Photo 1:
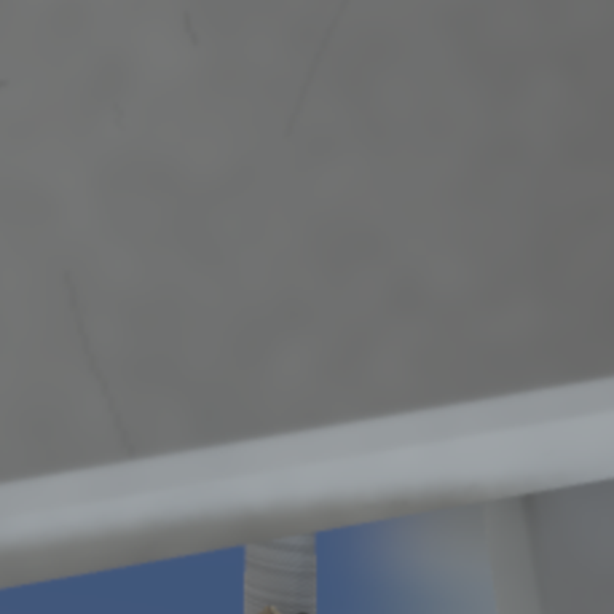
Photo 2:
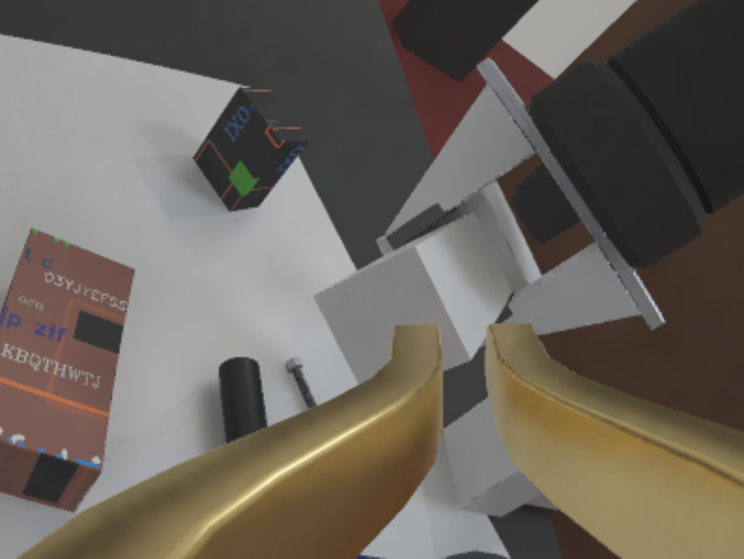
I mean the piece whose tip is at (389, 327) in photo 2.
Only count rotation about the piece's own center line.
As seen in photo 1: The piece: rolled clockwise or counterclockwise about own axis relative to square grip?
counterclockwise
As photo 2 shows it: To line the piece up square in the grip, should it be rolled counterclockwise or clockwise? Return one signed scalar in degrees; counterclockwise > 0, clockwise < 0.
9
